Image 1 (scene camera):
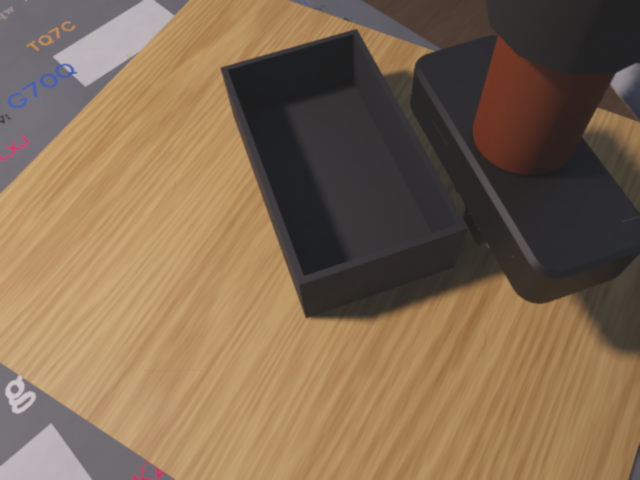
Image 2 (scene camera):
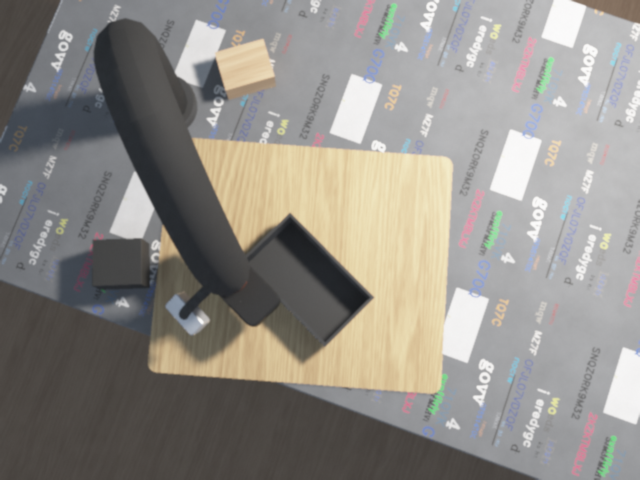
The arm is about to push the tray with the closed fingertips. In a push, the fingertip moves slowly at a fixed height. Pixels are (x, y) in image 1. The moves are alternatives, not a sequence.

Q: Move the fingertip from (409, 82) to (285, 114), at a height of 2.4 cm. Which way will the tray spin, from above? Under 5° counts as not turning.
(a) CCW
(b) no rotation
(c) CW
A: a

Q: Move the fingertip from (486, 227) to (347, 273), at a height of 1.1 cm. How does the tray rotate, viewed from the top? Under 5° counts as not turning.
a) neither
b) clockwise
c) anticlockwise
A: b

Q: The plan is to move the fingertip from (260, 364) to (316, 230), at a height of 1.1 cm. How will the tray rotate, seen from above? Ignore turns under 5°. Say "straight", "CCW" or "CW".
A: CCW
